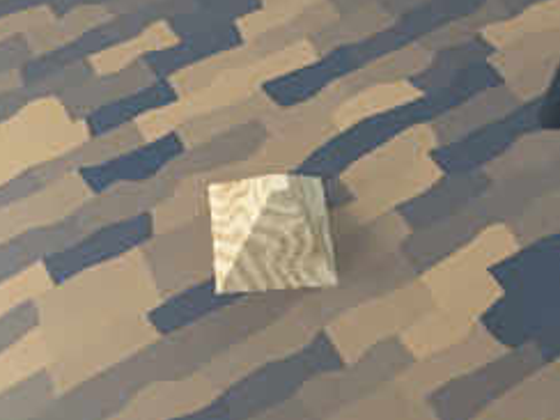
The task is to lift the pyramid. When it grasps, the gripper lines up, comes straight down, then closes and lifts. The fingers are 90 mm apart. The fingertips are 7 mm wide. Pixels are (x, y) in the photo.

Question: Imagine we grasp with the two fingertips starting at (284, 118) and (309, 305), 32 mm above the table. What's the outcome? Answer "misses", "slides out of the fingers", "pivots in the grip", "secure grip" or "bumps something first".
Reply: secure grip
